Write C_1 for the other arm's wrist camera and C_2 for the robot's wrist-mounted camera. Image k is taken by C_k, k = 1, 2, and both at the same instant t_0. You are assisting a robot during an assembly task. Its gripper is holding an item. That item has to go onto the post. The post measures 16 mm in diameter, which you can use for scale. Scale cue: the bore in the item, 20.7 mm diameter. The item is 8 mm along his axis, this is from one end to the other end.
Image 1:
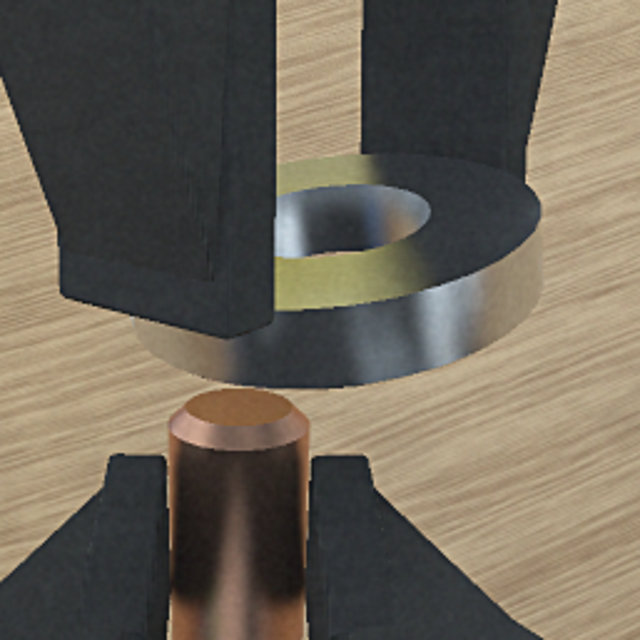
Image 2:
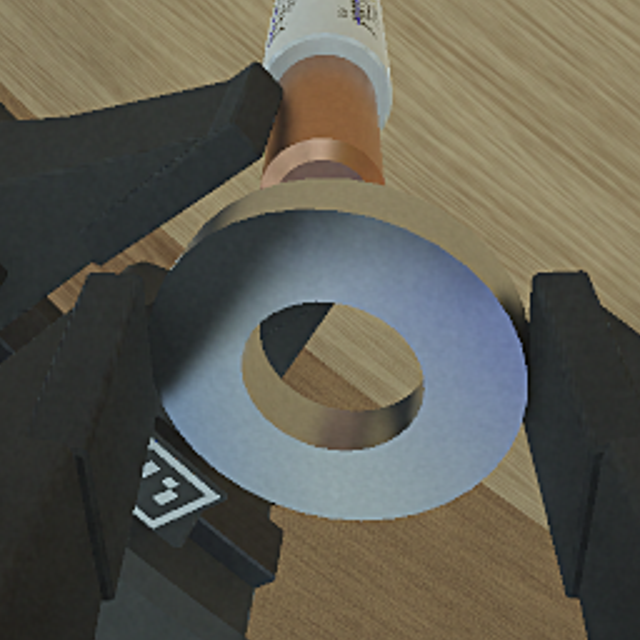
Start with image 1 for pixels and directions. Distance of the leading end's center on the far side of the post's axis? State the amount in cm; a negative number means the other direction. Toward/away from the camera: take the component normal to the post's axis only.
-0.44
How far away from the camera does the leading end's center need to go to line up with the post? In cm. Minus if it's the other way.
0.44
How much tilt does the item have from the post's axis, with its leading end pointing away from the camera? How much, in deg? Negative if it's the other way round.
9
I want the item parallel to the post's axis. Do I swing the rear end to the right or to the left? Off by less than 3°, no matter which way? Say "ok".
Right
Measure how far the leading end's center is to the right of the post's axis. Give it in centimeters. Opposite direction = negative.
1.04
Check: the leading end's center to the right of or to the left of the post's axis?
Right
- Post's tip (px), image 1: (239, 406)
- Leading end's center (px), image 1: (336, 289)
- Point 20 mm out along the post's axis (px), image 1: (239, 232)
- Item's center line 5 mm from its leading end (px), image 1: (332, 244)
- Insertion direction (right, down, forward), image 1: [0.00, 0.99, 0.13]
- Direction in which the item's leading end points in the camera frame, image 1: [0.13, 0.95, 0.27]
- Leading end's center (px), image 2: (345, 341)
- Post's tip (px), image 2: (322, 203)
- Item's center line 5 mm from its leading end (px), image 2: (336, 365)
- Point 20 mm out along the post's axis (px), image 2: (320, 285)
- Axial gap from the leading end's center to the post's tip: 1.49 cm
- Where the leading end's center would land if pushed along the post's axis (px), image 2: (344, 277)
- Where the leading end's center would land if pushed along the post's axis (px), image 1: (333, 421)
